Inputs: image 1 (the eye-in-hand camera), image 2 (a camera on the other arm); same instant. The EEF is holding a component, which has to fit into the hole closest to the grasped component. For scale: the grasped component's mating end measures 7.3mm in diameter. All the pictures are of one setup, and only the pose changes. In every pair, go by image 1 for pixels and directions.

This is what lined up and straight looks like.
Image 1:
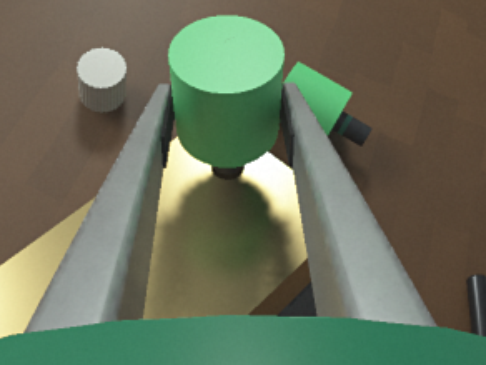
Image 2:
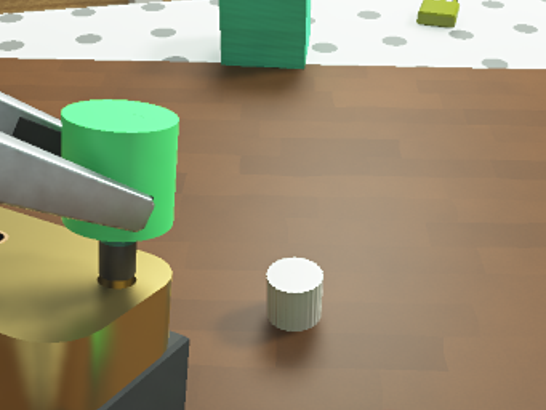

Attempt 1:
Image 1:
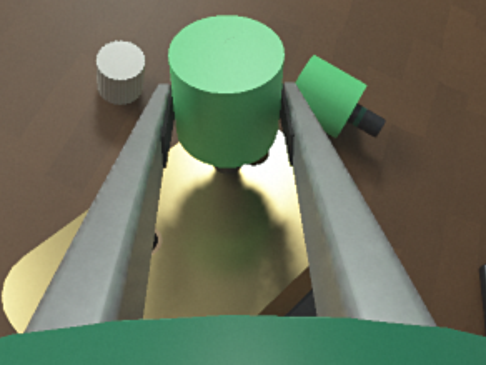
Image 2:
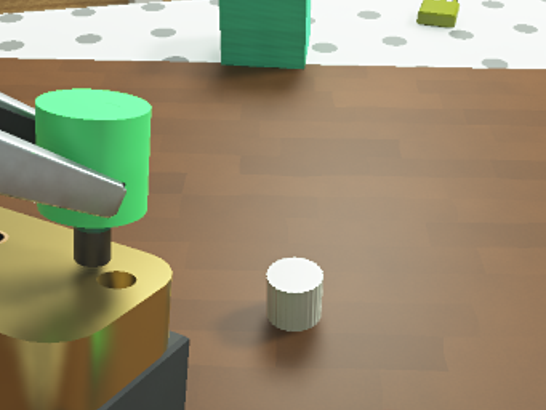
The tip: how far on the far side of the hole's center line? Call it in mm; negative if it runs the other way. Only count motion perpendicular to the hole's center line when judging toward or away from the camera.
-4.1

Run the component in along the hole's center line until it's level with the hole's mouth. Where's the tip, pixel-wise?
x=227, y=166

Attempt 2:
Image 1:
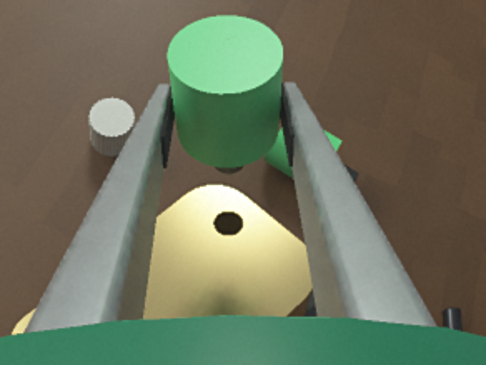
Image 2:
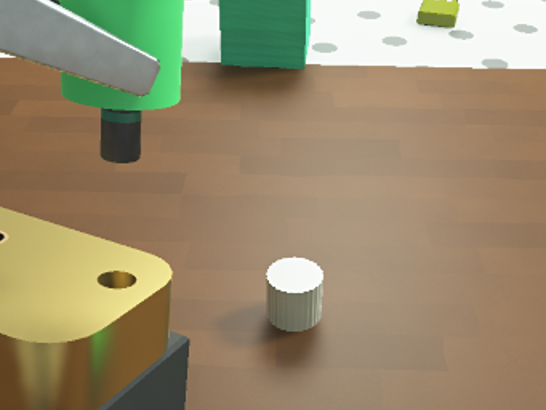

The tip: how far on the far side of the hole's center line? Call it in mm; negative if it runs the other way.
0.1

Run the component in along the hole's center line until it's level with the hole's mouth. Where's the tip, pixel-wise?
x=228, y=222

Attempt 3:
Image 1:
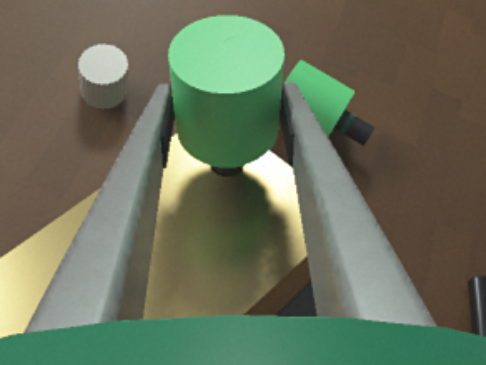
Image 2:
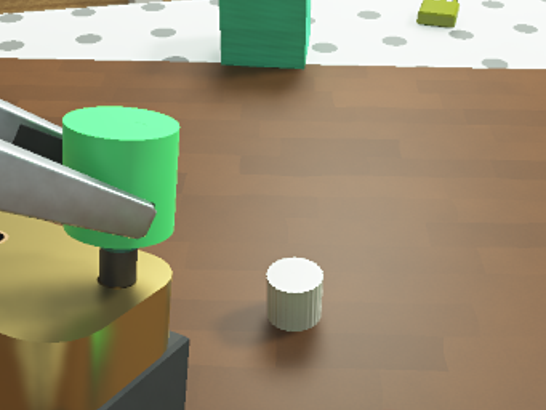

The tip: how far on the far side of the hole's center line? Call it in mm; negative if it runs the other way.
0.2

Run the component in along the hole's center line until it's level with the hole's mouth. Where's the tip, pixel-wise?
x=227, y=162
